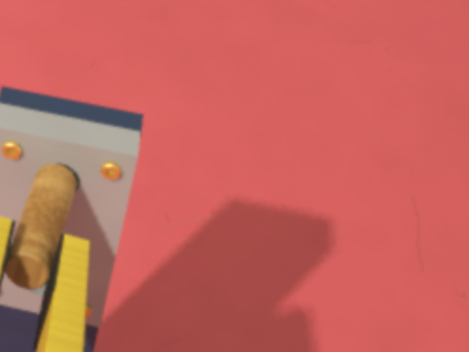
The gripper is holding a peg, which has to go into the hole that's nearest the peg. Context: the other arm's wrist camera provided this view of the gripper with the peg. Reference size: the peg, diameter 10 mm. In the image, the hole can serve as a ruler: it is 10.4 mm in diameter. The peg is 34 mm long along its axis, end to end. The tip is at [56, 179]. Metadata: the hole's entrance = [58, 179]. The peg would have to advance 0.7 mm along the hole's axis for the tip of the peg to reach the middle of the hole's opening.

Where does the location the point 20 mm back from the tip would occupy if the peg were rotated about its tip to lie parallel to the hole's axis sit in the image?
[45, 239]
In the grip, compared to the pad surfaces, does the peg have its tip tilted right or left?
right
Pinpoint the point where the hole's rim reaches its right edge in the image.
[79, 184]
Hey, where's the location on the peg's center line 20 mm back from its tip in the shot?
[39, 231]
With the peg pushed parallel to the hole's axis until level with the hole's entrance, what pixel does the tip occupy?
[56, 178]
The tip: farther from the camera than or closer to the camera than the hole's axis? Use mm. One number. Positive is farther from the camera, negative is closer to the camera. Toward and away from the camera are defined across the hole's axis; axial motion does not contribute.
0
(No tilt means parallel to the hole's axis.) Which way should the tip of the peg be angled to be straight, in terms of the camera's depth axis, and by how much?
Toward the camera, 5.2°
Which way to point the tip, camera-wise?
Toward the camera.
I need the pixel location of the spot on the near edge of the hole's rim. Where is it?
[61, 163]
